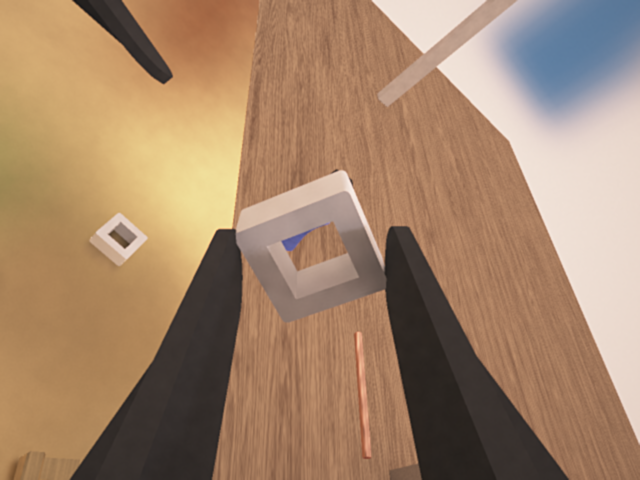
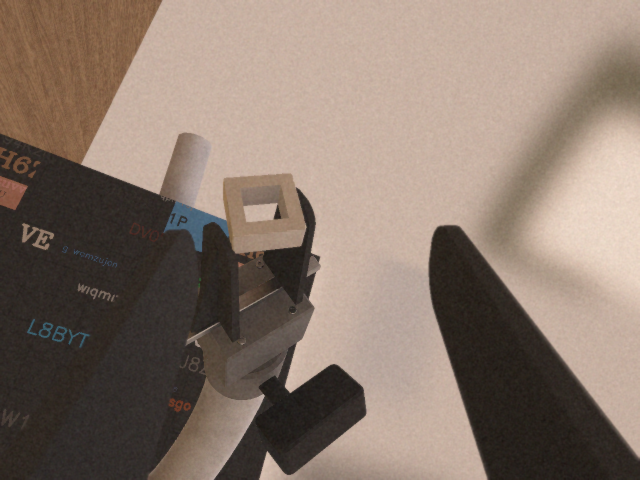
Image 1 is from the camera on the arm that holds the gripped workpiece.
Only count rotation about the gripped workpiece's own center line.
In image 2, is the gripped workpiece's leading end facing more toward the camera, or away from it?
Toward
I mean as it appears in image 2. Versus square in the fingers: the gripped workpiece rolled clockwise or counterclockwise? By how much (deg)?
23° clockwise
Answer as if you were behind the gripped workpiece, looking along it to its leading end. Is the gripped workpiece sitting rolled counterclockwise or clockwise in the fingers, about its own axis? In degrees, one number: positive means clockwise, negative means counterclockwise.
-23
